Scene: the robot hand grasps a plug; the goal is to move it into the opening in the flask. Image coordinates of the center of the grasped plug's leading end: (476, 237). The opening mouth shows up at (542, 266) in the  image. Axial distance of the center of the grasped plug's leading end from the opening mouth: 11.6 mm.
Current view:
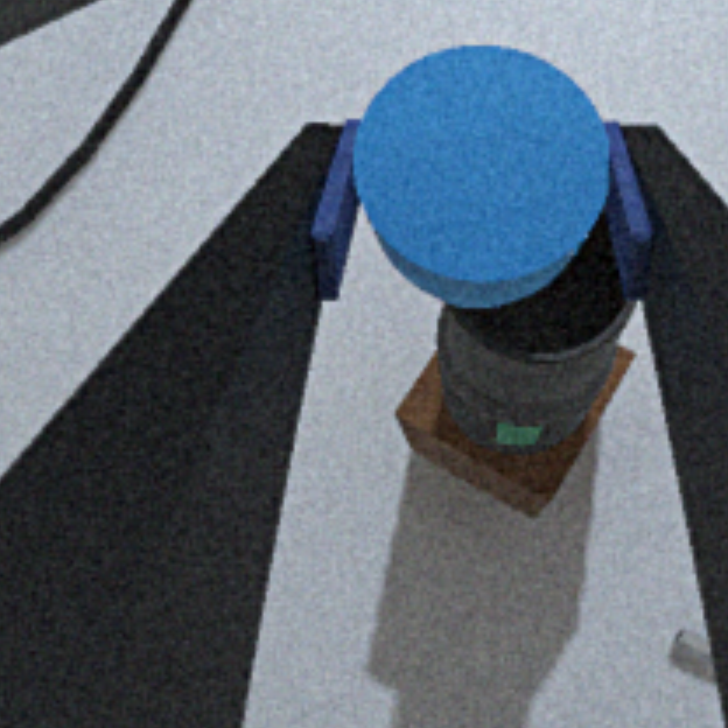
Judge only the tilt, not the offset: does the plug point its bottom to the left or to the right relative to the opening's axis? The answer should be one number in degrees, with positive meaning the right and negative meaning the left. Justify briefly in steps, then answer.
Bottom at (476, 237)
20 mm back along its center line: (480, 185)
If it were straight, that would be at (477, 175)
The difference has a component of 4.6 px to the right
At about 8.85 px/mm, that's 4.6 / 8.85 = 0.5 mm
Its top leans asin(0.5 / 20) = 1° that way, so its bottom points to the left
Answer: -1
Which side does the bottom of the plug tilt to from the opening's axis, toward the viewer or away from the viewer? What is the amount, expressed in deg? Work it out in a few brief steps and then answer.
If it were straight, the plug would be seen about 21° from end-on
It's seen about 17° from end-on
Its top leans 21 - 17 = 4° toward the viewer, so its bottom points away from the viewer
Answer: Away, 4°
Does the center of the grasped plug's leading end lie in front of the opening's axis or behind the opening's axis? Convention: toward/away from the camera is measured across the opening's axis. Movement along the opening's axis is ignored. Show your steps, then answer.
Bottom at (476, 237), opening at (542, 266)
Gap along the axis ≈ 11.6 mm
Pushed straight in, it lands at (476, 265)
Its miss has a component of 6.3 px toward the viewer
Scale that way ≈ 6.46 px/mm
Offset = 6.3 / 6.46 = 1.0 mm
Answer: In front
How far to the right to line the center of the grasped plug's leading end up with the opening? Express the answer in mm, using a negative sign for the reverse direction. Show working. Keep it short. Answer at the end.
Bottom at (476, 237), opening at (542, 266)
Gap along the axis ≈ 11.6 mm
Pushed straight in, it lands at (476, 265)
Its miss has a component of 65.7 px to the left
Scale that way ≈ 7.01 px/mm
Offset = 65.7 / 7.01 = 9.4 mm
Answer: 9.4
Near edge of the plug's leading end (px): (467, 308)
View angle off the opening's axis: 20°
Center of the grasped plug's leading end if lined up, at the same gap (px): (547, 237)
